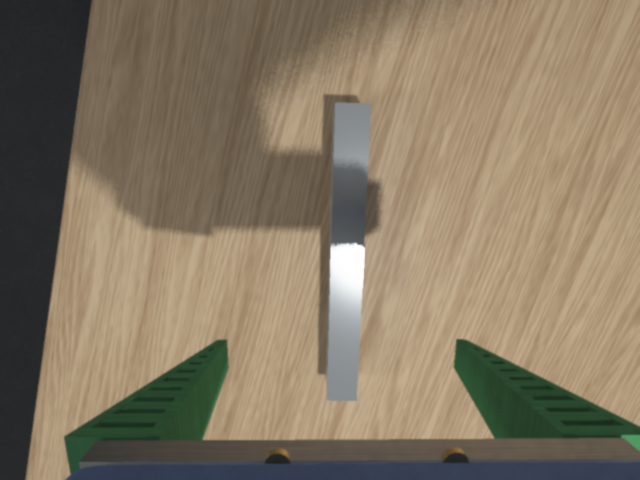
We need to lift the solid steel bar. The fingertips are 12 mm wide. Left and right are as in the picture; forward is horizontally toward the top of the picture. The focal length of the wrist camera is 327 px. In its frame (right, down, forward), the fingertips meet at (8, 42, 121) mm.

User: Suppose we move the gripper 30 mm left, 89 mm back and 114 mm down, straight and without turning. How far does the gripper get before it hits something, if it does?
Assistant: About 121 mm

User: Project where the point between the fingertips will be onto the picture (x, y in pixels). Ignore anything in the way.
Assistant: (289, 379)

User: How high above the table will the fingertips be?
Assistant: 9 mm

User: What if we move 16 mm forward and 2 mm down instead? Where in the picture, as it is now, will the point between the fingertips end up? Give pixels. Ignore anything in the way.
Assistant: (342, 309)

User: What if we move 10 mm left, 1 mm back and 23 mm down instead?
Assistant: (315, 327)

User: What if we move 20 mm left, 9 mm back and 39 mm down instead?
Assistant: (295, 327)

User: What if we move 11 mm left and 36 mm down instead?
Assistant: (312, 312)

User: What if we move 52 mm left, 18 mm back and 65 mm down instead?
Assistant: (241, 321)

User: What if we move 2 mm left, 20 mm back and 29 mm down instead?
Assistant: (332, 358)

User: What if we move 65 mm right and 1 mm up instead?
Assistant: (516, 353)

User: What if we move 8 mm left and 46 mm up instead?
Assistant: (321, 461)
